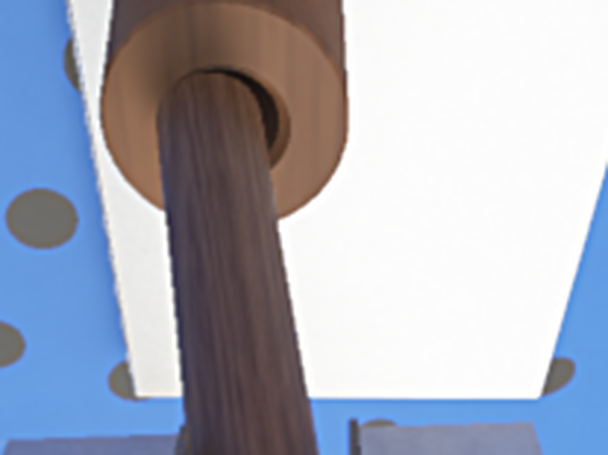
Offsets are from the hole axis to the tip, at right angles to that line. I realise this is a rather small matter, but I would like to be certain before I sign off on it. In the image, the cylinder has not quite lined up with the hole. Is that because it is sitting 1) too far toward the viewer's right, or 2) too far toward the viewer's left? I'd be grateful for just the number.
2
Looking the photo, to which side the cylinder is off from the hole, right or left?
Left
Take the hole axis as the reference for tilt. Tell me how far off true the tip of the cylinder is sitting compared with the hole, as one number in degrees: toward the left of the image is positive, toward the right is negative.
7°
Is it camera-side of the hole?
Yes.
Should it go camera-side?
No.
